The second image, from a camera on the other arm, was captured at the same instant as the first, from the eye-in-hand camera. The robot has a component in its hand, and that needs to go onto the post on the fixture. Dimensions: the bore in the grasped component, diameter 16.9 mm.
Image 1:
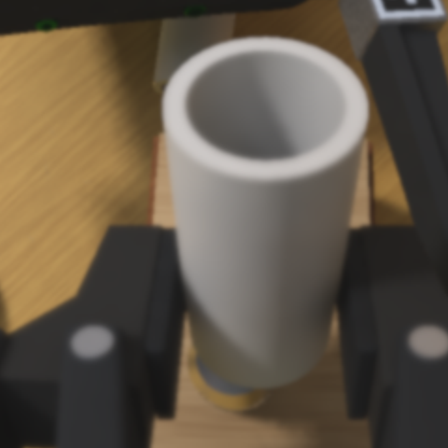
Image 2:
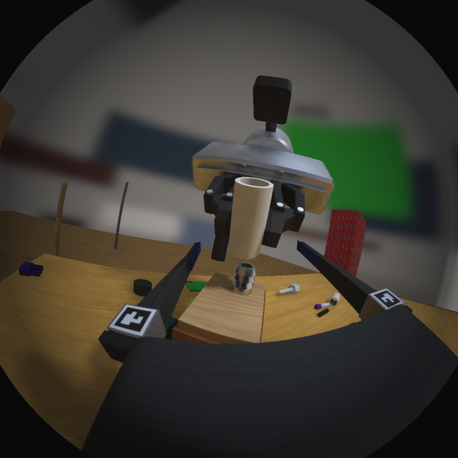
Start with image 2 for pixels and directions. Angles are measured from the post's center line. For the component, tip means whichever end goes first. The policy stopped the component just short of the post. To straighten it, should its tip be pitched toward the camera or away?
Its tip should be pitched toward the camera.
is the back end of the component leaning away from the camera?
no
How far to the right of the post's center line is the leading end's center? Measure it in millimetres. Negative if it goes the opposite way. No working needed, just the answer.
-4.3
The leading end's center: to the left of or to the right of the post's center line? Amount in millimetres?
4.3 mm left
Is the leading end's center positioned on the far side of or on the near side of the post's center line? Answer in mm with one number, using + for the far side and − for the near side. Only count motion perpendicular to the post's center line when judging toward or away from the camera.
-3.1
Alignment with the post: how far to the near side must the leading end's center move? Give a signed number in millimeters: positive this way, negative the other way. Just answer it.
-3.1
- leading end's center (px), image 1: (260, 325)
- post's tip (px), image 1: (233, 357)
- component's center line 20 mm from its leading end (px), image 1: (261, 249)
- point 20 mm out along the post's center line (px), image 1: (231, 339)
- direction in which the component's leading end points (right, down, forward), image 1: [-0.01, 0.67, 0.75]
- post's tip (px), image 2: (246, 265)
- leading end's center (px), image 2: (244, 249)
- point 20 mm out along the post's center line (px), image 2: (252, 239)
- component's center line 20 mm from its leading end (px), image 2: (248, 223)
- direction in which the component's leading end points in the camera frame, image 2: [-0.08, 0.85, 0.51]
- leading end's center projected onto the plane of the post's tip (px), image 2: (240, 266)
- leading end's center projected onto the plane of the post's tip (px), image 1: (258, 338)
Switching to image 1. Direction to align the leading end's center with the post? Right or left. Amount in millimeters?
4.2 mm left
